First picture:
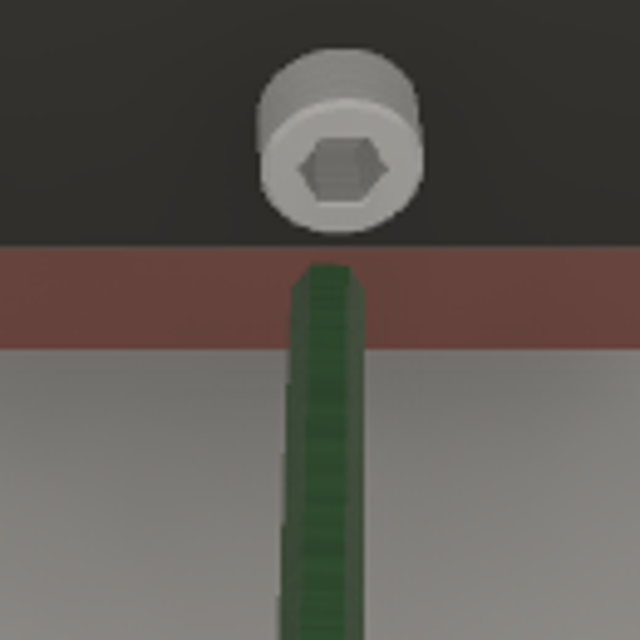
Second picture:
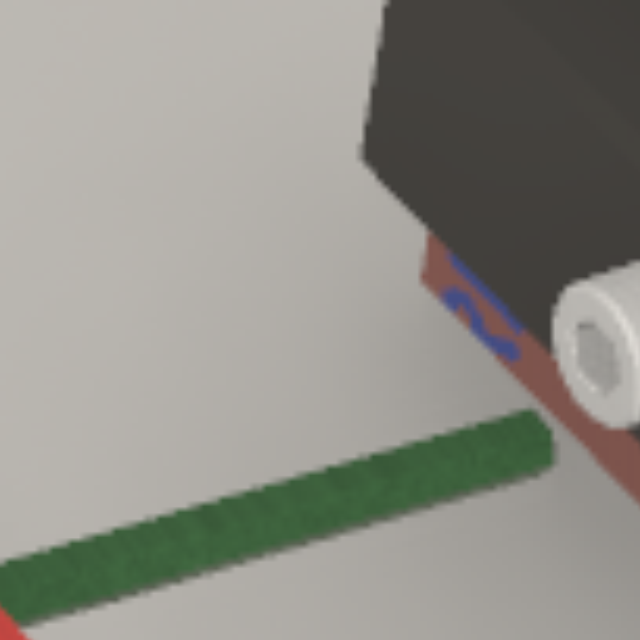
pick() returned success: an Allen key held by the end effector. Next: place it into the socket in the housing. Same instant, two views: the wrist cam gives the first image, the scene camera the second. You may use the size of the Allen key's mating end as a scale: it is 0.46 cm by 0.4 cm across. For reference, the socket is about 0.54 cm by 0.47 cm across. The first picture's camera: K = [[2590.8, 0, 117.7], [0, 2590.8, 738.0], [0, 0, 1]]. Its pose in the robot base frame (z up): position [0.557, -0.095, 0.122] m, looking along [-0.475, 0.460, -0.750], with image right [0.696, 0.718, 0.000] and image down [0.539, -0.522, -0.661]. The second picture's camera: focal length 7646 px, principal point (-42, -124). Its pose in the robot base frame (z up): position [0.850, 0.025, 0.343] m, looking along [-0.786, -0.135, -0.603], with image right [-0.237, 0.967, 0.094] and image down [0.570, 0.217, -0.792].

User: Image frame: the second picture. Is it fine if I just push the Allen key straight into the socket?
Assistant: Not yet. Swing the Allen key's back end 3 degrees down in the image and 2 degrees towards the camera, pivoting on its leading end. Move the Allen key 4 mm up in the image and 5 mm towards the camera. Then push it straight in.
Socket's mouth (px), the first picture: (342, 171)
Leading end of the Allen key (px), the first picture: (327, 287)
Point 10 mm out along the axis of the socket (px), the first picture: (352, 276)
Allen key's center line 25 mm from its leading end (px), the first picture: (322, 572)
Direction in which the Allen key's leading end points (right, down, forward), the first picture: [0.07, -0.75, 0.66]
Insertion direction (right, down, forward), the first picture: [0.00, -0.75, 0.66]
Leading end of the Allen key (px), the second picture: (540, 440)
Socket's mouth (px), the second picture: (594, 357)
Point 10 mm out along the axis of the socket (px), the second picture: (467, 402)
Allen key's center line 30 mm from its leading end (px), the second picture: (137, 559)
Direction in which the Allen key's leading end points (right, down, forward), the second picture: [0.88, -0.22, 0.43]
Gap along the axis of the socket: 3 mm
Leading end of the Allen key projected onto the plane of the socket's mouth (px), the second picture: (574, 428)
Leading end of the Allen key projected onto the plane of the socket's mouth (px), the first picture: (325, 259)
